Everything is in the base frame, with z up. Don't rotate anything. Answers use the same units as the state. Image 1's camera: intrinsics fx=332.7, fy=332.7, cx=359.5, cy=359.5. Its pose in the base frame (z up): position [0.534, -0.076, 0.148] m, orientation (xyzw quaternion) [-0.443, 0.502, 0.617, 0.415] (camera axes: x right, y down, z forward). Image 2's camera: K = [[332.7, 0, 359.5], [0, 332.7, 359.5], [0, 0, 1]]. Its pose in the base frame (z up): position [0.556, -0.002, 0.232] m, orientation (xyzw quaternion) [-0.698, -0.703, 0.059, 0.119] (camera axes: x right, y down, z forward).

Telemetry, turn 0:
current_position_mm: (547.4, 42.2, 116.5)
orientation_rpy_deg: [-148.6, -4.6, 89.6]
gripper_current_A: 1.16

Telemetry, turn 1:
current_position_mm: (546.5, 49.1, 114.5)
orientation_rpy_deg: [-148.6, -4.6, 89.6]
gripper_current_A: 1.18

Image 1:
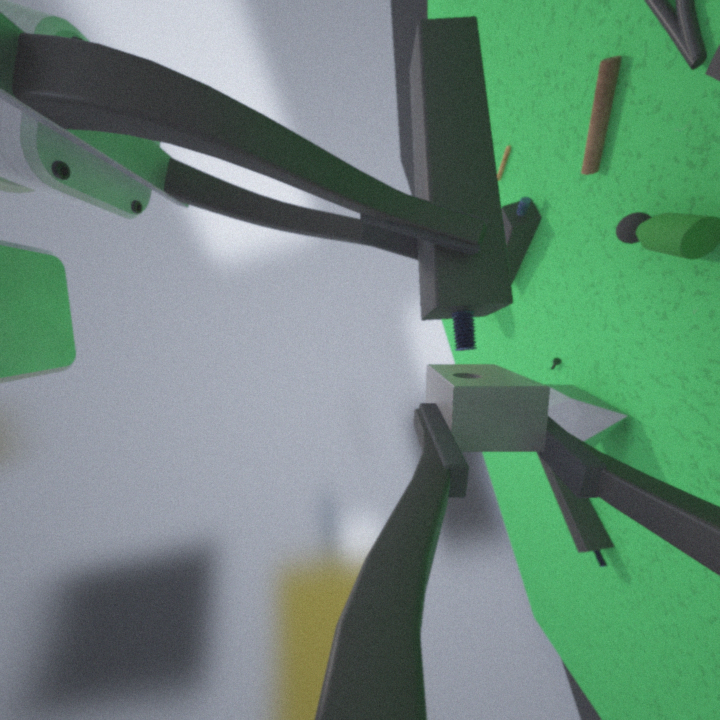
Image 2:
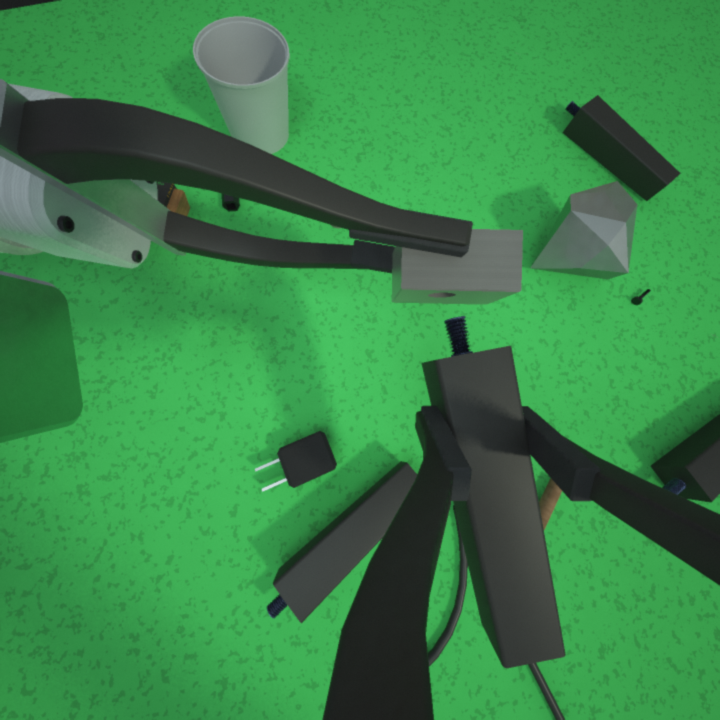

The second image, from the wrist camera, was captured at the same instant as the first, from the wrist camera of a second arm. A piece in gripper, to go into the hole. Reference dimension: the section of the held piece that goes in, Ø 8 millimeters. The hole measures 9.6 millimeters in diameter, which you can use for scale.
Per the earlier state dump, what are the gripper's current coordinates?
(546.5, 49.1, 114.5)
